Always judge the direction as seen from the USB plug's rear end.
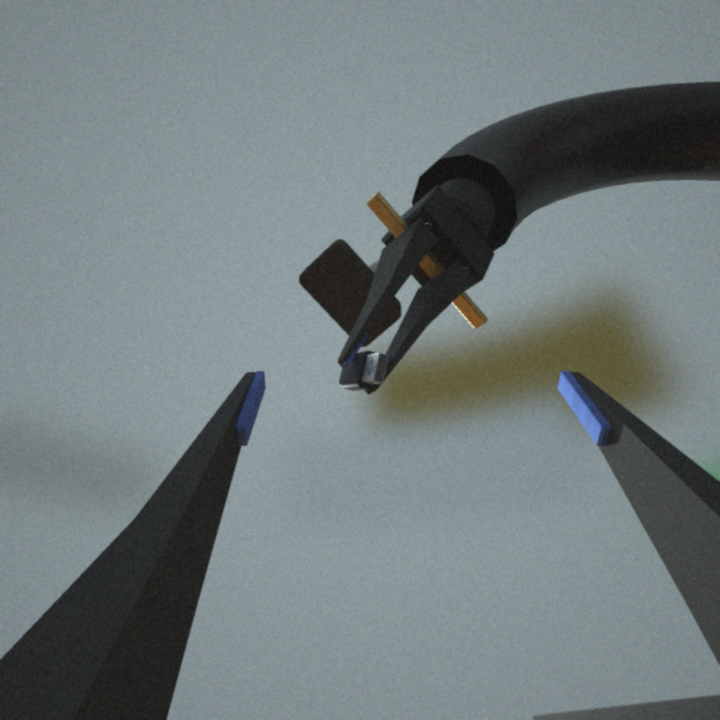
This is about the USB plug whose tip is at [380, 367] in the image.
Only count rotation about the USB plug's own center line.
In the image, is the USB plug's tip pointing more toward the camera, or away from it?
Toward

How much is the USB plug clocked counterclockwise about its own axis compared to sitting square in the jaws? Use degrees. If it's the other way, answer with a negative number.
-29
